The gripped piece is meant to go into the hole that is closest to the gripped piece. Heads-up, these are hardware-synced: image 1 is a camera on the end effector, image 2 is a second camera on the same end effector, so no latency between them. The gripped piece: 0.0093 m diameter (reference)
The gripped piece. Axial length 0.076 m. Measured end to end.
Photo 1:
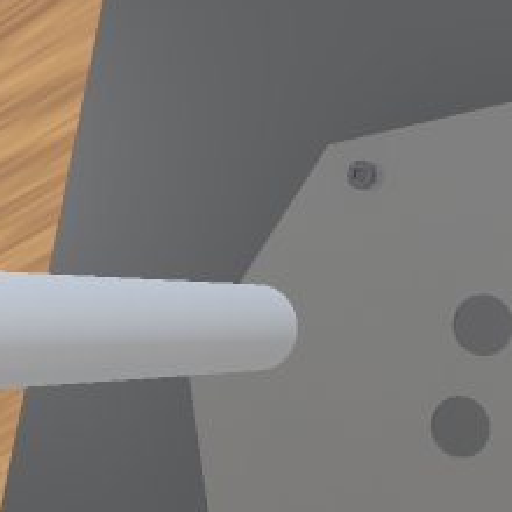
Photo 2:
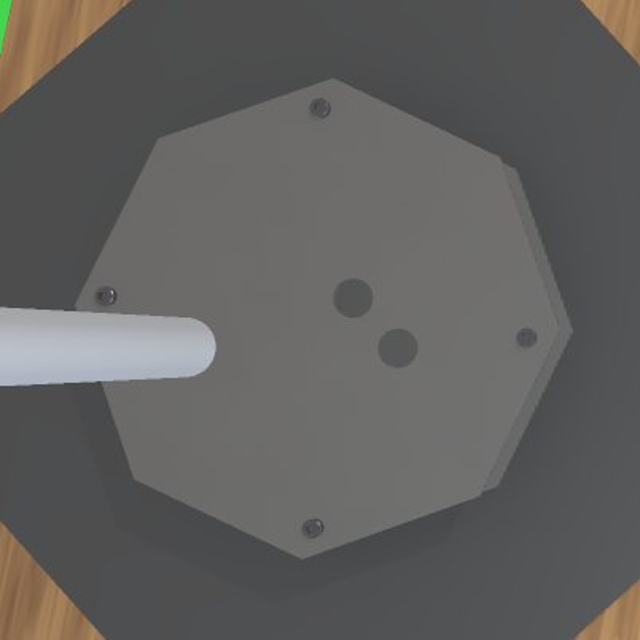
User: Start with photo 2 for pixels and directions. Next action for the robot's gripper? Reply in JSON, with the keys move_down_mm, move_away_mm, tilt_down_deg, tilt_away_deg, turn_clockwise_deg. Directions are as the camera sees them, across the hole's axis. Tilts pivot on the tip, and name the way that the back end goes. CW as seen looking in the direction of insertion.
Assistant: {"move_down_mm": 0.1, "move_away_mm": 0.0, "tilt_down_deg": 0, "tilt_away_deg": 0, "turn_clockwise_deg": 0}

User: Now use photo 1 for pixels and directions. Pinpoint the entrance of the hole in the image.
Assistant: [482, 325]

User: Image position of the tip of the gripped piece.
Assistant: [258, 327]

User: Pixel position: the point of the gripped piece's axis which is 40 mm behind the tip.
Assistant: [50, 329]

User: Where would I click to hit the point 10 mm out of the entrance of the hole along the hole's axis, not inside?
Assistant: [463, 325]

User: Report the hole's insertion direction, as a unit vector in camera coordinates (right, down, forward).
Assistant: [0.45, 0.03, 0.89]

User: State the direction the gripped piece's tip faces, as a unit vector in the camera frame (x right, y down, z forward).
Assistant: [0.45, 0.03, 0.89]

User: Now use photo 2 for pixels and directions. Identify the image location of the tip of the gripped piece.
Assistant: [185, 347]

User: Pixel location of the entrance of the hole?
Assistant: [397, 348]

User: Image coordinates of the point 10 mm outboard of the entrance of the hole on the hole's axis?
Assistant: [380, 348]

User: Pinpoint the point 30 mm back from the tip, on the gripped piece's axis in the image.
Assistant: [29, 346]

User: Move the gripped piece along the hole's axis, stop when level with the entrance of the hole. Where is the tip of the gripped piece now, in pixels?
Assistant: [397, 347]

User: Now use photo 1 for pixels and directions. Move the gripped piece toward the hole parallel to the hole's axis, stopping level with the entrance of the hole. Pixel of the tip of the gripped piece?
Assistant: [482, 325]
